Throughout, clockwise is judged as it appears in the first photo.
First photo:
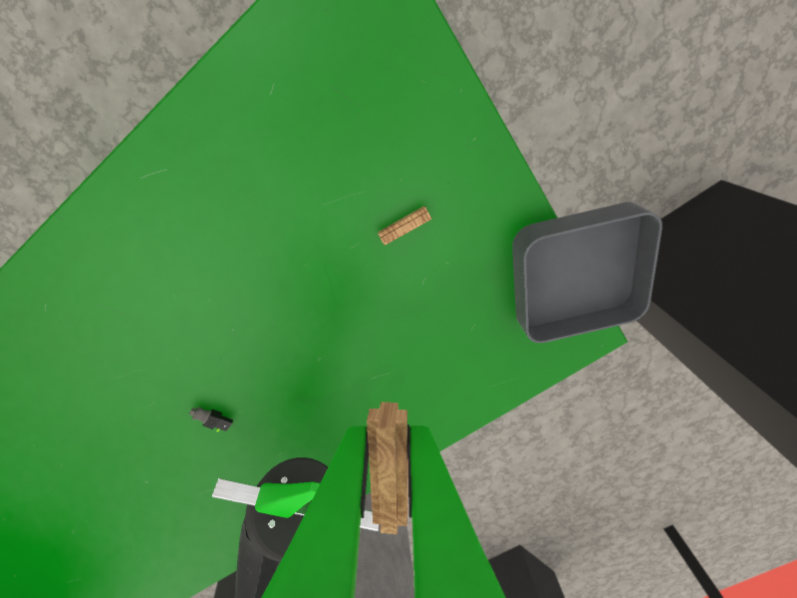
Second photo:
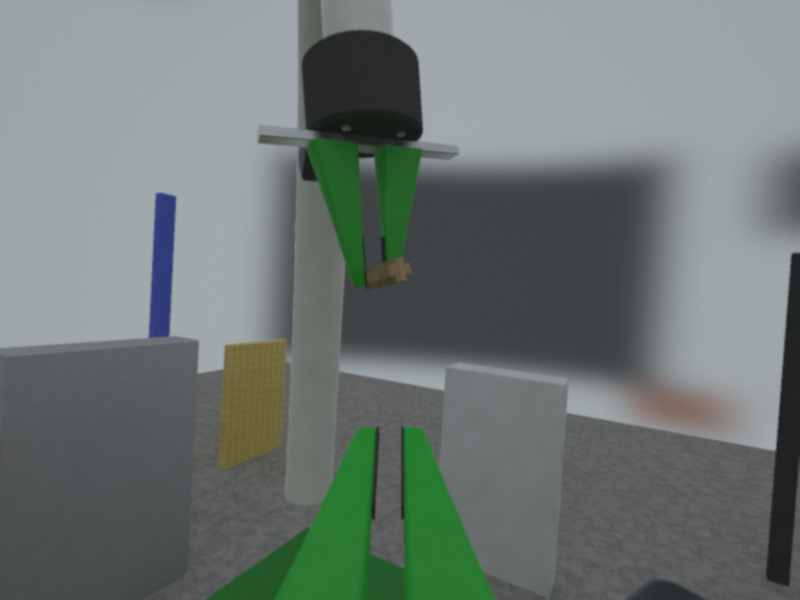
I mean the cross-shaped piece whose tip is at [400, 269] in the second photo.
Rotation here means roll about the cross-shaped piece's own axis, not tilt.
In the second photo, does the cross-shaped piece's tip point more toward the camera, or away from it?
Toward
